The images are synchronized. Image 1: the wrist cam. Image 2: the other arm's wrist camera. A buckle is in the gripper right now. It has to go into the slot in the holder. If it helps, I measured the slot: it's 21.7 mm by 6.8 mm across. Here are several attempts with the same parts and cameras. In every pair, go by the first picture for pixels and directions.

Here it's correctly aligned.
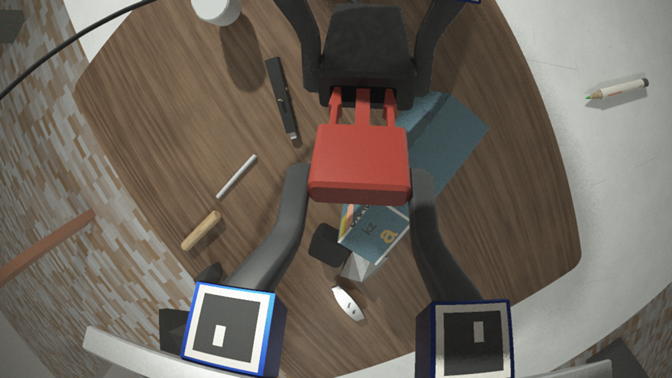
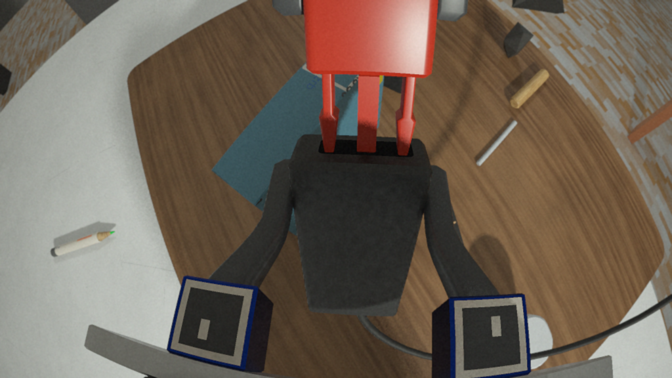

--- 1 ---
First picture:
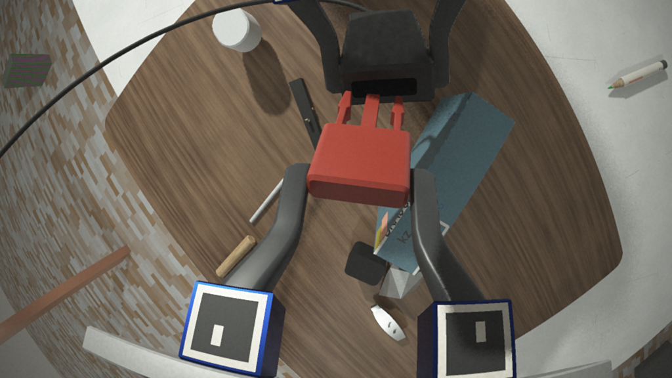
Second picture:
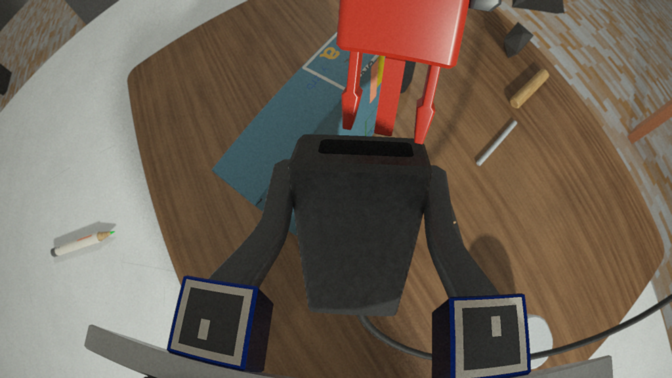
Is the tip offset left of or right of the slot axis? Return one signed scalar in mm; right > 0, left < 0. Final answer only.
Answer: -3.8
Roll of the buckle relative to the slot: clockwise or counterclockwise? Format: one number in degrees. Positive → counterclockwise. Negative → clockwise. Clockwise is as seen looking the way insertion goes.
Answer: -7.9
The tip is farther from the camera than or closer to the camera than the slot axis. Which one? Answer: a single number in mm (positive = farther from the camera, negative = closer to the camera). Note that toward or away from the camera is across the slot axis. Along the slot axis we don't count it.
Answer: 3.0
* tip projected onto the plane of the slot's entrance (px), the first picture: x=373, y=95

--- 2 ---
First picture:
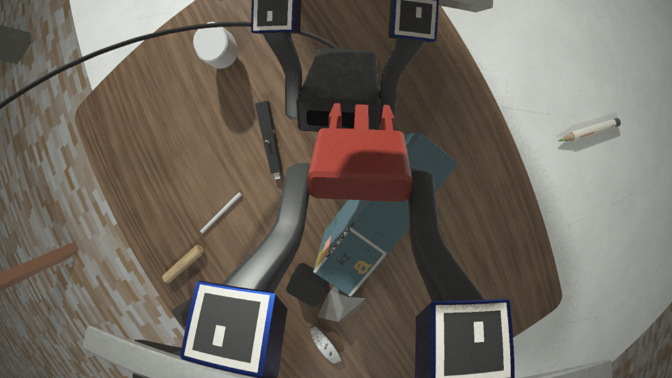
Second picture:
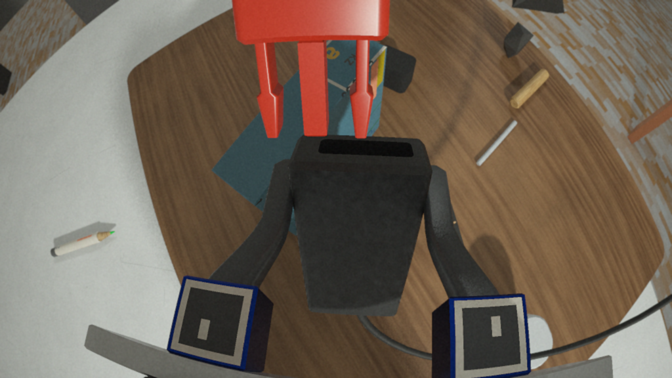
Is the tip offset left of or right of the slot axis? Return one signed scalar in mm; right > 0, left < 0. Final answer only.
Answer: 9.3
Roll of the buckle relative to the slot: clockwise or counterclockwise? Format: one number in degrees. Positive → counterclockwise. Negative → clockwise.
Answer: 2.3
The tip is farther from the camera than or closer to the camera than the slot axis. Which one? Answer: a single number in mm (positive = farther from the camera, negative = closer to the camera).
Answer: -9.4
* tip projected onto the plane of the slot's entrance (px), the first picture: x=361, y=99

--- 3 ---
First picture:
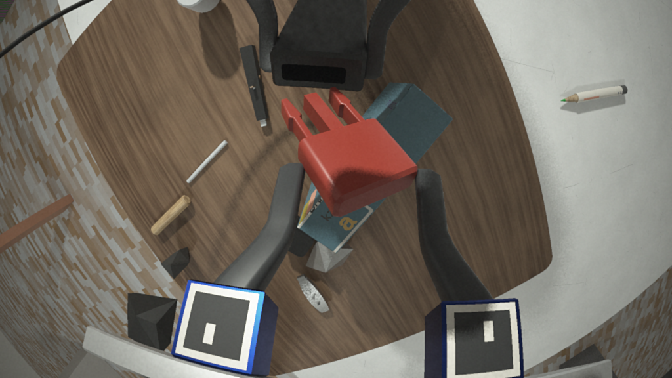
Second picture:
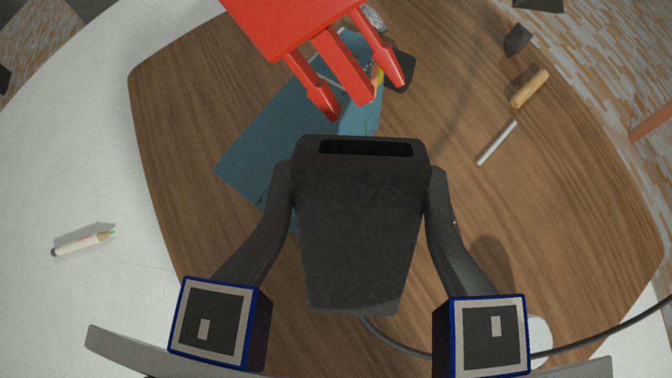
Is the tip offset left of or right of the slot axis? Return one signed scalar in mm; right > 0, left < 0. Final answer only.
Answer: 0.6
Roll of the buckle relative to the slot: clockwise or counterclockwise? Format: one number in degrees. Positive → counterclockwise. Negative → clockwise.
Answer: -4.3
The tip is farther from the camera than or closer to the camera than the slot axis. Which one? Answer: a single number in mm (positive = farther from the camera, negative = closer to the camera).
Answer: 2.7
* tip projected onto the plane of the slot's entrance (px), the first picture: x=313, y=80
